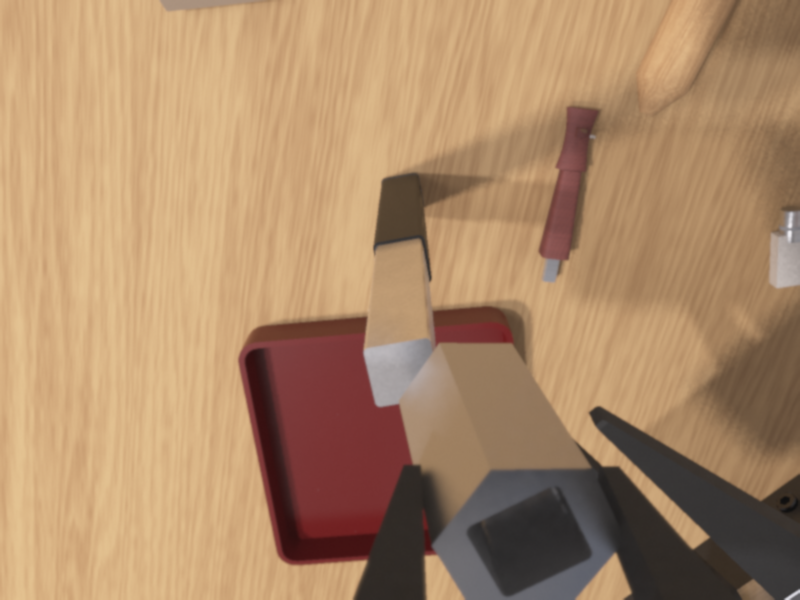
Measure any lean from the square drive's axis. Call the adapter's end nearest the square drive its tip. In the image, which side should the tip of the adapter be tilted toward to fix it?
Right
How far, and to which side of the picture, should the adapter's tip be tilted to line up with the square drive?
6.6° to the right
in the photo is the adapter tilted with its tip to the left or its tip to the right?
left
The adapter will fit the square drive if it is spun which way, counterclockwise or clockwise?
clockwise
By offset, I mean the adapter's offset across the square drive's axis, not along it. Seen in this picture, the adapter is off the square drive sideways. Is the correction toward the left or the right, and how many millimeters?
Toward the left, 11.8 mm
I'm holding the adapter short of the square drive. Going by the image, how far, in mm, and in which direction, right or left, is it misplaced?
11.8 mm, right
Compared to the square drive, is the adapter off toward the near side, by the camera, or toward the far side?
Toward the far side, 1.7 mm.
